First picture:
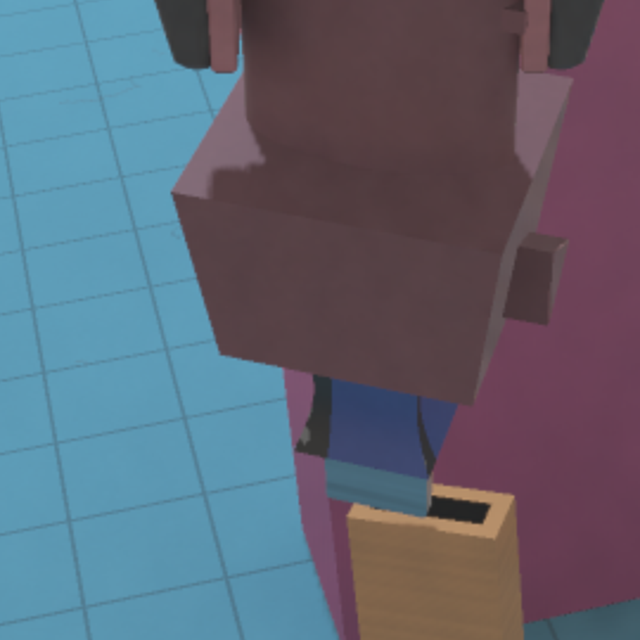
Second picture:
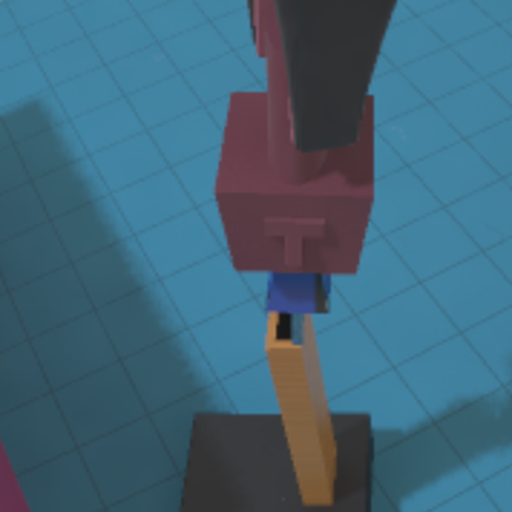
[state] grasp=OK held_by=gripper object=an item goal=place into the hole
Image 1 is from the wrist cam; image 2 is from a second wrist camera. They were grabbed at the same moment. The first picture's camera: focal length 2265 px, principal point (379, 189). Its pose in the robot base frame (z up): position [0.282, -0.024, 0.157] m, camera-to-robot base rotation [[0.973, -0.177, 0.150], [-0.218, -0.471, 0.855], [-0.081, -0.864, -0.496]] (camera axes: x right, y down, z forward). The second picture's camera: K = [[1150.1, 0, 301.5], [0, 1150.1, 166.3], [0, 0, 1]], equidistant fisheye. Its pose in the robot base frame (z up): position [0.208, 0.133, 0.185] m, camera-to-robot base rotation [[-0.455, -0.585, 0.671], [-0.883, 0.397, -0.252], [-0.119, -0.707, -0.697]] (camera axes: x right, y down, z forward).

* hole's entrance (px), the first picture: (430, 506)
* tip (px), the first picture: (378, 501)
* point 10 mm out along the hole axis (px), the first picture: (420, 390)
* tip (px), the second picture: (298, 327)
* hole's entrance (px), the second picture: (285, 317)
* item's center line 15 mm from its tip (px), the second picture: (298, 247)
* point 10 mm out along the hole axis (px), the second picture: (276, 272)
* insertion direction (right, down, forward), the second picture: [0.12, 0.71, 0.70]
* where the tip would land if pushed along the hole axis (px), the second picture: (300, 334)
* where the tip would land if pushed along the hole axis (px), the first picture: (380, 519)

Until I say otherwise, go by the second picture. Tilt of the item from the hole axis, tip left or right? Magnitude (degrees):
7.8° left

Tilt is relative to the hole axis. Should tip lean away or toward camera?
away

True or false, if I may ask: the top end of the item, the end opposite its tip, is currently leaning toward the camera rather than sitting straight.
False

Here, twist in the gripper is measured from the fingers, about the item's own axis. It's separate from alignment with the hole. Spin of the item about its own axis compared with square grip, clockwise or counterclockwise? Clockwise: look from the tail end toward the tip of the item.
clockwise

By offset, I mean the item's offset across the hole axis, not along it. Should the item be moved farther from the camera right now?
Yes

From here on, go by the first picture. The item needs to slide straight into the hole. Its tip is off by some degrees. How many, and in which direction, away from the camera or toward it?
8.4 degrees, away from the camera.

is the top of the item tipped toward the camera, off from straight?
yes
